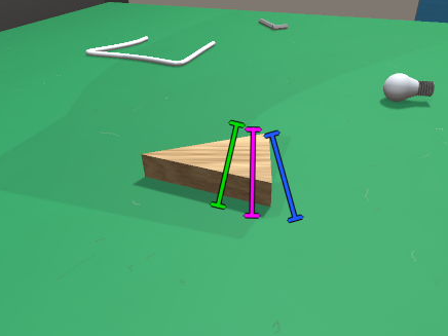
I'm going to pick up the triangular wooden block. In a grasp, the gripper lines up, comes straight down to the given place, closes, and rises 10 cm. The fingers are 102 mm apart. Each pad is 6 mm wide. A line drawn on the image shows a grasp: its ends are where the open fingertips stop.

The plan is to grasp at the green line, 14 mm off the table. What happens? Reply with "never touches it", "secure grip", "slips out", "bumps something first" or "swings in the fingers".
secure grip
